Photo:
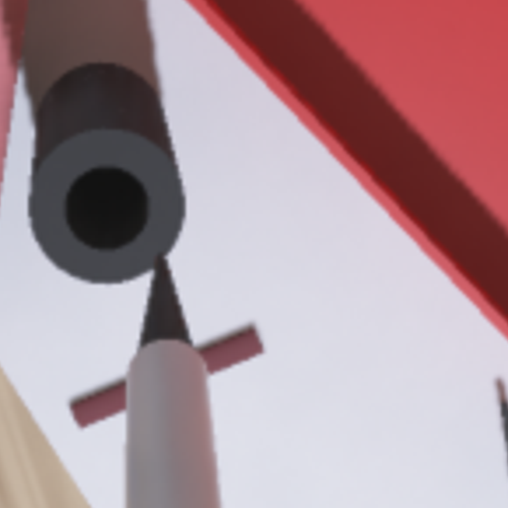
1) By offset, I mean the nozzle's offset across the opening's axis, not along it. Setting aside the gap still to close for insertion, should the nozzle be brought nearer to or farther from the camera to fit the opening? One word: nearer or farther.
farther
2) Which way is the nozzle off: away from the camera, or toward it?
toward
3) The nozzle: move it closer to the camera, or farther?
Farther
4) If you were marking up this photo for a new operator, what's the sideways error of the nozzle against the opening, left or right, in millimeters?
Right, 8.4 mm
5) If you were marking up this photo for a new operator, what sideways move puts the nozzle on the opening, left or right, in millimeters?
Left, 8.4 mm
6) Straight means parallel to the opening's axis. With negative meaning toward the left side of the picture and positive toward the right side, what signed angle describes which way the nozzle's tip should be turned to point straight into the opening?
-2.2°
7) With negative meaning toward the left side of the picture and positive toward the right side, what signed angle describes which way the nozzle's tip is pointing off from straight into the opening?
+2.2°
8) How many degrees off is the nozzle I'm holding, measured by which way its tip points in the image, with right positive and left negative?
2.2°
